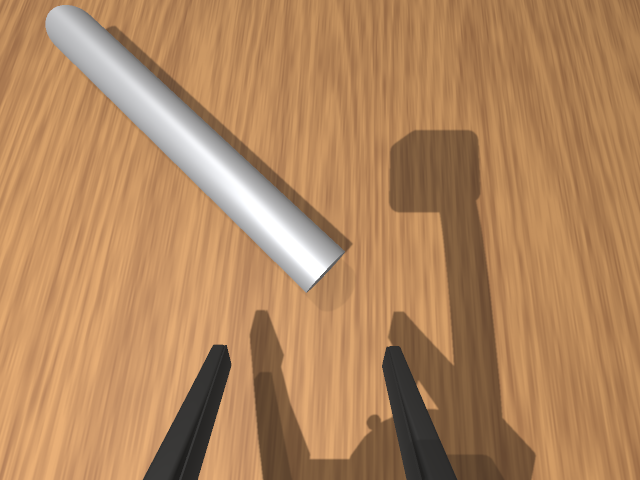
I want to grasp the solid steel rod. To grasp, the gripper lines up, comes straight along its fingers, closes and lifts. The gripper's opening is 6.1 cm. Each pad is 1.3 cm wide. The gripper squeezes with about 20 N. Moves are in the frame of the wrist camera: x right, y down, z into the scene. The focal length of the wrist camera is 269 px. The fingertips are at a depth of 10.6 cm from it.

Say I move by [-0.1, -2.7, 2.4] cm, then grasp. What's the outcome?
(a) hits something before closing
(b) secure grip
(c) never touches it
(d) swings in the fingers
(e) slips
e

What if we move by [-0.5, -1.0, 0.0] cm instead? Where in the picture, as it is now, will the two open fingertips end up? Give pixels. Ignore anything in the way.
[216, 329] and [370, 331]

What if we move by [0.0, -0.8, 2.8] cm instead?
[249, 314] and [371, 315]
